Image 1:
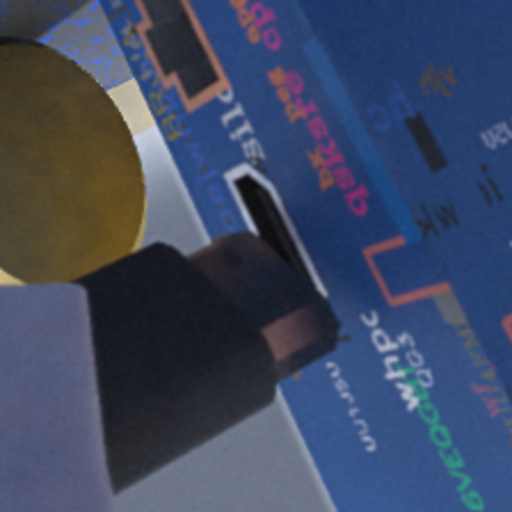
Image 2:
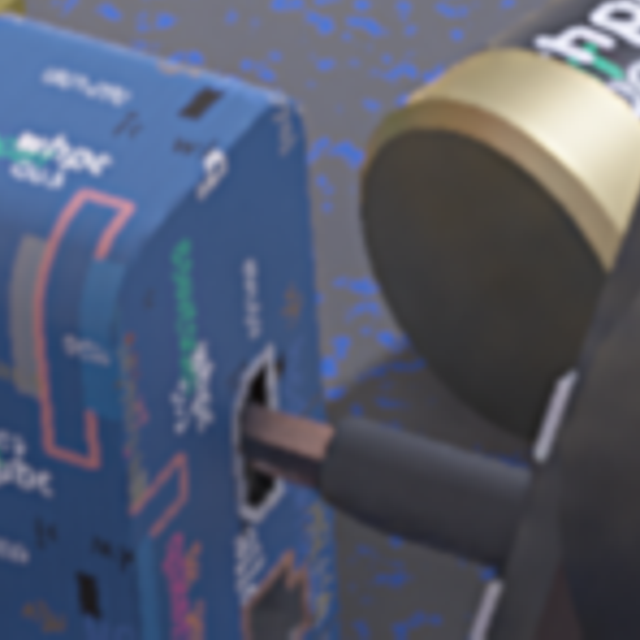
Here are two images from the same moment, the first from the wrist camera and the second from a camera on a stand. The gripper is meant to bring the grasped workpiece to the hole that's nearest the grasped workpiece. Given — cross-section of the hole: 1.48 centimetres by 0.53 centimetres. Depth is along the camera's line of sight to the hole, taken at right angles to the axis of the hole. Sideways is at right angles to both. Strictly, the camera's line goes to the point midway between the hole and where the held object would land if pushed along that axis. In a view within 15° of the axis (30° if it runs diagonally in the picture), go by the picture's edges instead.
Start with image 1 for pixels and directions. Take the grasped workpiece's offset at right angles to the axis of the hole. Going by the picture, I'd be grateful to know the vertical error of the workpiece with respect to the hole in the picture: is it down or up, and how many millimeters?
Down, 2.8 mm

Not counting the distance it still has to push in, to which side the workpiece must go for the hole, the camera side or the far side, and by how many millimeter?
To the far side, 2.2 mm.

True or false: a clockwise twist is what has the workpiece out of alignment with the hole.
False

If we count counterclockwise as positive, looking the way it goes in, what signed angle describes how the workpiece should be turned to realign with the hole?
-40°

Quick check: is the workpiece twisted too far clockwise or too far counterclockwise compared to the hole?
counterclockwise
